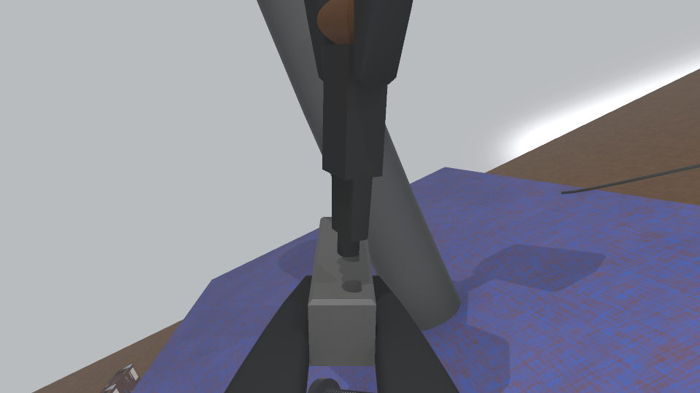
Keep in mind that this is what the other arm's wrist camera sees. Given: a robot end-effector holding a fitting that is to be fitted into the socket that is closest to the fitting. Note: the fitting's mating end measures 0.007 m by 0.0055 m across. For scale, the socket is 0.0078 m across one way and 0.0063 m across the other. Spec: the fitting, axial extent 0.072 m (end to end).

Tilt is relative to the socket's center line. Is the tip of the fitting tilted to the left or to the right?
The tip is tilted to the left.
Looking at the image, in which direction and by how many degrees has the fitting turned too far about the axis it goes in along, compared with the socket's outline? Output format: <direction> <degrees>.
counterclockwise 29
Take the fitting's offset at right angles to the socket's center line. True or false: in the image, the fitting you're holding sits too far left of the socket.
True
